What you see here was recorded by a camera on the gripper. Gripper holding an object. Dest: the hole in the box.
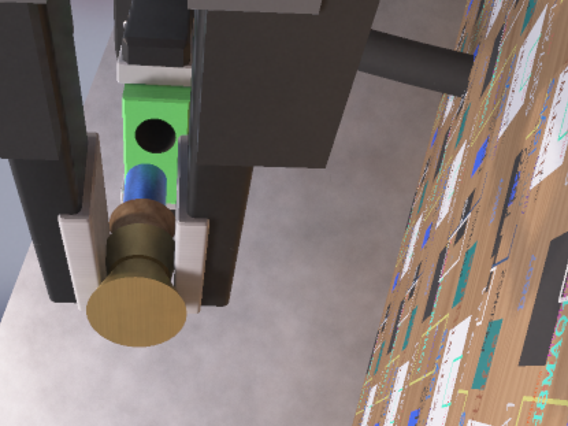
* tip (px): (146, 179)
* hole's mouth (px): (155, 136)
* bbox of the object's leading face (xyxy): [126, 163, 165, 195]
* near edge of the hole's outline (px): (157, 118)
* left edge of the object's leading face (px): (126, 177)
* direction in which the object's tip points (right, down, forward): [-0.01, -0.67, 0.74]
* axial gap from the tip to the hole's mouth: 21.9 mm
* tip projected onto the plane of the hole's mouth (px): (152, 136)
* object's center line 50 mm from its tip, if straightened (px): (128, 307)
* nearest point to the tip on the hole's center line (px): (149, 179)
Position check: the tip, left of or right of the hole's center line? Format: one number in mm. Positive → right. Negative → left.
-0.9
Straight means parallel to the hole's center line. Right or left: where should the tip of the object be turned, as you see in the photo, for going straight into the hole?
right
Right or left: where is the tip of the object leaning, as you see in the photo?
left
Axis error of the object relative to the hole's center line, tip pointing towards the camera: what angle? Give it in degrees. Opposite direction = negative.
-1.2
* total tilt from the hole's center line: 2.4°
